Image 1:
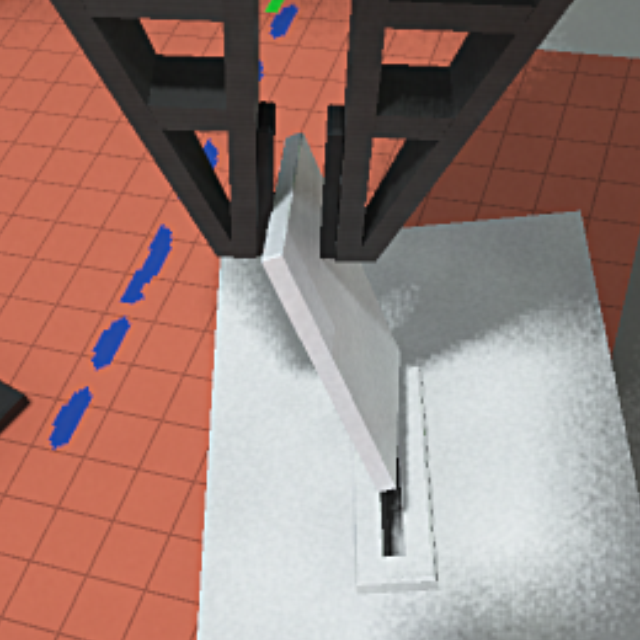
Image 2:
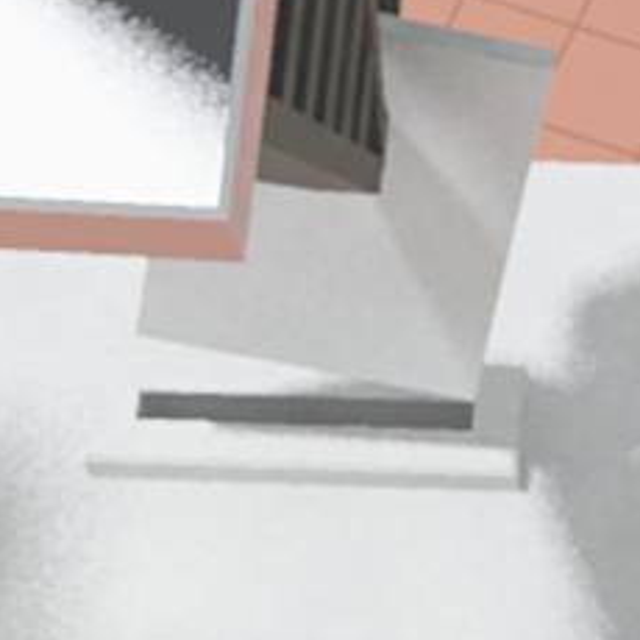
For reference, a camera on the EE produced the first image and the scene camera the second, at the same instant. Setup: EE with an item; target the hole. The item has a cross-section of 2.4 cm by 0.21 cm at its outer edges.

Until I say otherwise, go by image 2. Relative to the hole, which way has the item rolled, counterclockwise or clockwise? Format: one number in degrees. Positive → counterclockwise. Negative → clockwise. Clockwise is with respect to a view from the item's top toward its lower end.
-1
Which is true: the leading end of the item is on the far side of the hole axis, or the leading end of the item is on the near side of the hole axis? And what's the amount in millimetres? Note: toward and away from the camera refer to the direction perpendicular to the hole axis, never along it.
1 mm to the near side
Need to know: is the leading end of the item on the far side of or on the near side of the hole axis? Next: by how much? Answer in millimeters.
1 mm to the near side
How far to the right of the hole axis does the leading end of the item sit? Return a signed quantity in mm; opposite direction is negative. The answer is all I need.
1
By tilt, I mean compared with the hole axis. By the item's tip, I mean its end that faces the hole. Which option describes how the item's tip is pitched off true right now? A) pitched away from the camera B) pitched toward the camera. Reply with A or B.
B
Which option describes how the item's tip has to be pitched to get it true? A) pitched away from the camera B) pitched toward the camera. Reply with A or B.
A
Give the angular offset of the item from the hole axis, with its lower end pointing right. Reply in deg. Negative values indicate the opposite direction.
-17
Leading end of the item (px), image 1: (390, 418)
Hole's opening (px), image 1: (389, 467)
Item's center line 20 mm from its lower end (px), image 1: (327, 284)
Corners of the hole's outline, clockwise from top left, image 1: (375, 388), (394, 387), (404, 554), (383, 555)
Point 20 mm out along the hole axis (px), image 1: (375, 365)
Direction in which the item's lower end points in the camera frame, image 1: [0.38, 0.71, 0.59]
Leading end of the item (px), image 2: (306, 360)
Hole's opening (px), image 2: (305, 409)
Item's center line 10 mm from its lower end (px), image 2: (326, 259)
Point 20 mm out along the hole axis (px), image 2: (268, 263)
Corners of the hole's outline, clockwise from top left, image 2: (139, 389), (475, 400), (472, 430), (135, 418)
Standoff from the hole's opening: 8 mm
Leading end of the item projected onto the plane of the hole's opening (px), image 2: (321, 419)
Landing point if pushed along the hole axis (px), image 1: (395, 458)
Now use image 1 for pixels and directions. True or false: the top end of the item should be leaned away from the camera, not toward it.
False
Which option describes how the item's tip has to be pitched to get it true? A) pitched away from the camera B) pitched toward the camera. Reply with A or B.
A
